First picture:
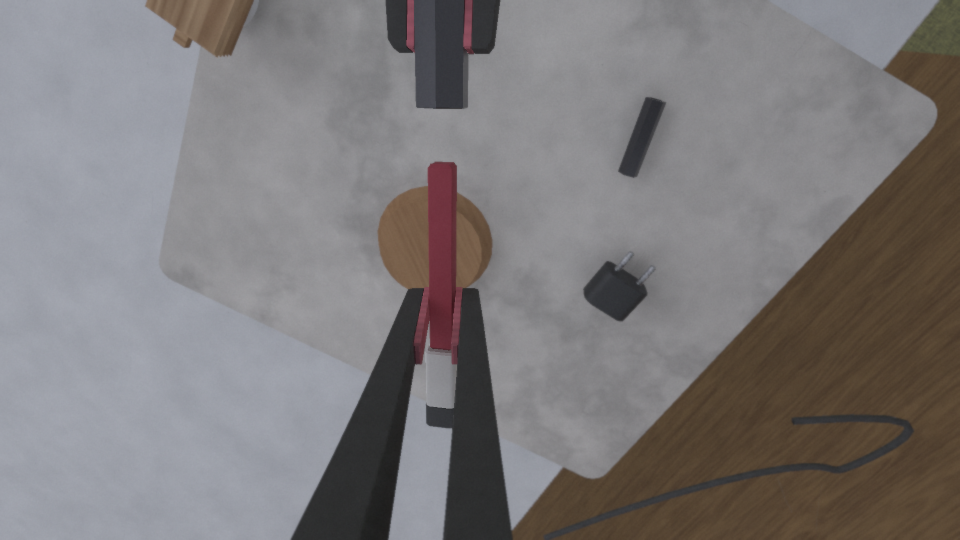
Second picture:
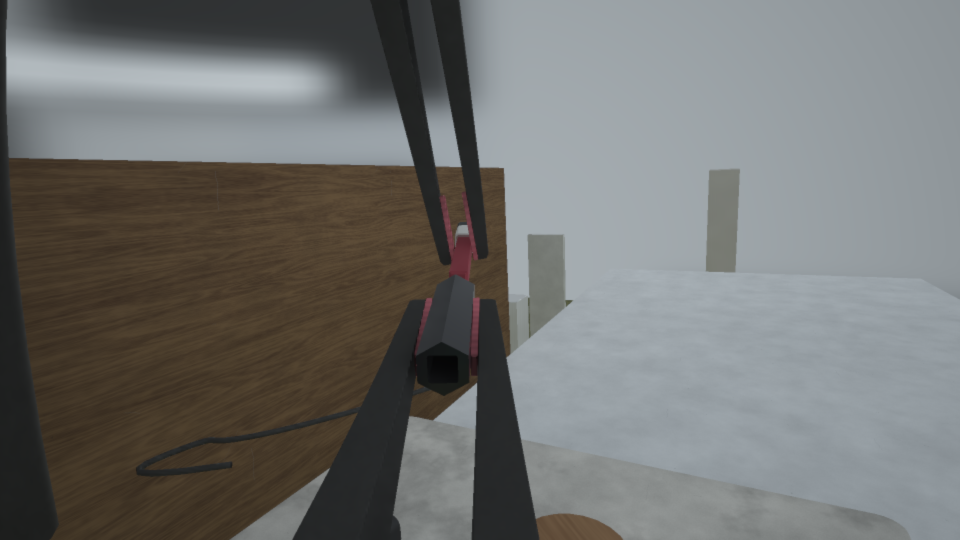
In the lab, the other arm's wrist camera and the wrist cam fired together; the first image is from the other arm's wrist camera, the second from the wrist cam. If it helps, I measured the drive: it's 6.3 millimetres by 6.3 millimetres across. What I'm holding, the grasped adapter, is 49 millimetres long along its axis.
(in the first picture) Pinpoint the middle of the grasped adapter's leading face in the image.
(442, 108)
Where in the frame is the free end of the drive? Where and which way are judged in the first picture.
(442, 162)
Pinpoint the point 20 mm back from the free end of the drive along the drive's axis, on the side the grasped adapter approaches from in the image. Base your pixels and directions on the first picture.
(442, 78)
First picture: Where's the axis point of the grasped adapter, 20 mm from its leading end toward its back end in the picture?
(442, 17)
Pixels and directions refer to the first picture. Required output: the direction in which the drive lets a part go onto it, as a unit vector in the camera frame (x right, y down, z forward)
[-0.02, 0.94, 0.34]
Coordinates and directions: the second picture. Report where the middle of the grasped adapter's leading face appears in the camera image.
(456, 294)
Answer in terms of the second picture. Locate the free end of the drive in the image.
(458, 280)
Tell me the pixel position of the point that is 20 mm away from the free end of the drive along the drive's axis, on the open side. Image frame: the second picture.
(454, 301)
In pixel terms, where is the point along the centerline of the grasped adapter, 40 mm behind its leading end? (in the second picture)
(445, 351)
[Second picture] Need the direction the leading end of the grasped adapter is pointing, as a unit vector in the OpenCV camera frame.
[0.01, -0.29, 0.96]
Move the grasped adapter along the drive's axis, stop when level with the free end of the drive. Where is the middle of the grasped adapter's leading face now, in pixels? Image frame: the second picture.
(458, 280)
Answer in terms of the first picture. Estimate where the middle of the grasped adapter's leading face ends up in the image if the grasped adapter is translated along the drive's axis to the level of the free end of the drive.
(442, 162)
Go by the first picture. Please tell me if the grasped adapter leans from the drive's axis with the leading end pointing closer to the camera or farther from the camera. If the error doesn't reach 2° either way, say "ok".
ok
